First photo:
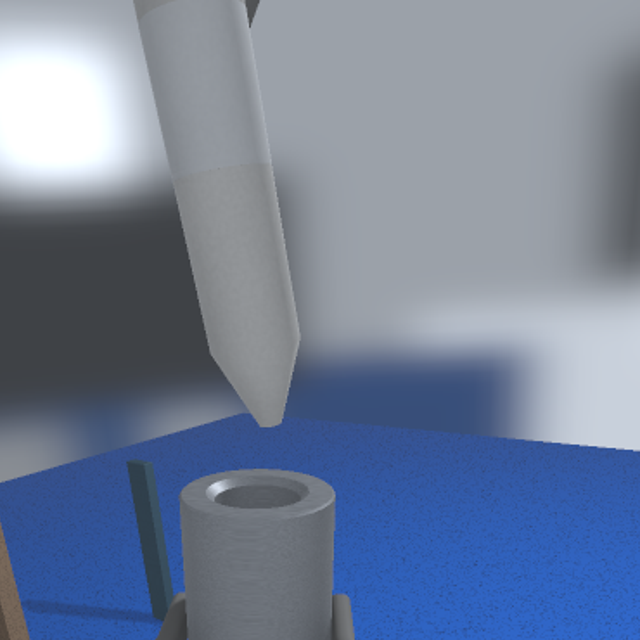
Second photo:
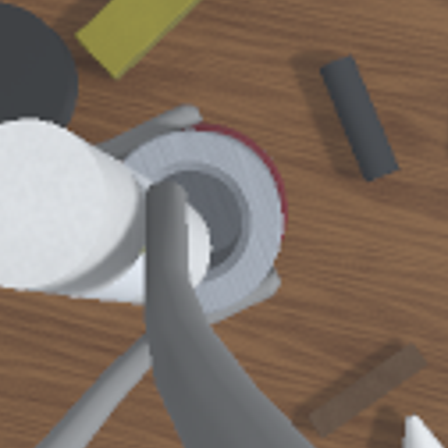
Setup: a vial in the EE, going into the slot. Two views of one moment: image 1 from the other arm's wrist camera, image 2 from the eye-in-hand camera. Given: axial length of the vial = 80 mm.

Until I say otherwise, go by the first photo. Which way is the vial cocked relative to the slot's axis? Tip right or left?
Right
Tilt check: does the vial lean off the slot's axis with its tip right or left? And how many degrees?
Right, 10 degrees
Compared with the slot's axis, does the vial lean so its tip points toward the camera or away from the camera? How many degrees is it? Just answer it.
Away, 1 degree
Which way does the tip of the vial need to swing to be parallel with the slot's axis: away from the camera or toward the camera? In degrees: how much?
Toward, 1 degree
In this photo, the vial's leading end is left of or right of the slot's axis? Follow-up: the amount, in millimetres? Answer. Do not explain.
Right, 3 mm
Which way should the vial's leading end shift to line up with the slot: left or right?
Left
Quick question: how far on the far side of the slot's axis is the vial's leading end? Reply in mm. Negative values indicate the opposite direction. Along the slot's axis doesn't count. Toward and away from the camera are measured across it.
-4
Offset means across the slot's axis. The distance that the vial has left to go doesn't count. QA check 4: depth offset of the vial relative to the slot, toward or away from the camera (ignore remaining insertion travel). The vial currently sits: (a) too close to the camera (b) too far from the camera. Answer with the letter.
a
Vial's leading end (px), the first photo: (270, 424)
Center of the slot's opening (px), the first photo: (257, 490)
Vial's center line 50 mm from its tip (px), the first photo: (208, 101)
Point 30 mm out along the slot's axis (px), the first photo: (255, 328)
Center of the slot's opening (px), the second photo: (190, 222)
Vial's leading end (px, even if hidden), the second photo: (173, 254)
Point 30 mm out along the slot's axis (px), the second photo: (177, 236)
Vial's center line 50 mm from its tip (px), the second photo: (98, 228)
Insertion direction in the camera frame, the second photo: [0.08, 0.09, 0.99]
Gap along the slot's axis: 14 mm
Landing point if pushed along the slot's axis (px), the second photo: (179, 247)
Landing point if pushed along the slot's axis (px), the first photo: (271, 496)
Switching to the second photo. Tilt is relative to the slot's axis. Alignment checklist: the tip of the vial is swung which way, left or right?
right
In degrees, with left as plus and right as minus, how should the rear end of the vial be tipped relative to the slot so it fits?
-6°
